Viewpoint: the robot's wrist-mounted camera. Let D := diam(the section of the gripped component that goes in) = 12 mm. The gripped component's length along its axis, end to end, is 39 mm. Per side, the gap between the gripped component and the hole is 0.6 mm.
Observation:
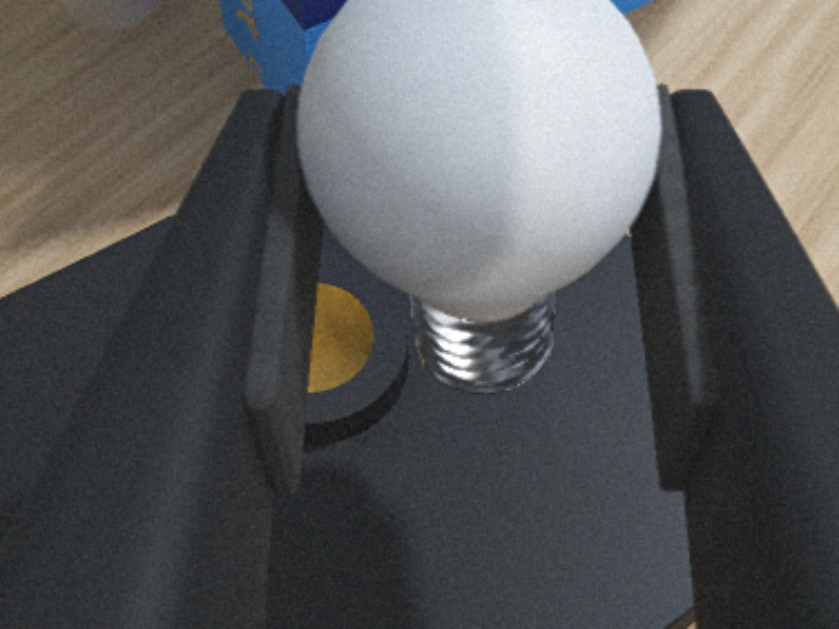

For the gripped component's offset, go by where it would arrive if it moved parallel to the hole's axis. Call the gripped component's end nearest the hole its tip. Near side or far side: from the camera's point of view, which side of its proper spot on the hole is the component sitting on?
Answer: Near side

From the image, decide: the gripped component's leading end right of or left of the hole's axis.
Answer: right

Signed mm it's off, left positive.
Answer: -16.2 mm

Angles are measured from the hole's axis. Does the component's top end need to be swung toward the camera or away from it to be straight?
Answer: The top end needs to be swung toward the camera.

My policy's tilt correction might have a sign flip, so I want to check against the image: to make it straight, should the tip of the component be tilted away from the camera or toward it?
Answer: The tip should be tilted away from the camera.

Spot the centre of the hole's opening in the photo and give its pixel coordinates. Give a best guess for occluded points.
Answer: [310, 336]

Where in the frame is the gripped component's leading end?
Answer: [483, 339]

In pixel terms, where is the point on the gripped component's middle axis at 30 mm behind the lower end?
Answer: [478, 90]

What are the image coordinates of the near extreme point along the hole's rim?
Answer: [311, 392]

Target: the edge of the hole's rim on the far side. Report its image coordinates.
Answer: [309, 282]

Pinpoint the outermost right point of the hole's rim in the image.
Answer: [373, 333]

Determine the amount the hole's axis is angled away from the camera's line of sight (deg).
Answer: 29°

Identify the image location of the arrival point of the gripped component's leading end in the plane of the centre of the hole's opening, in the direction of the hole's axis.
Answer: [476, 431]
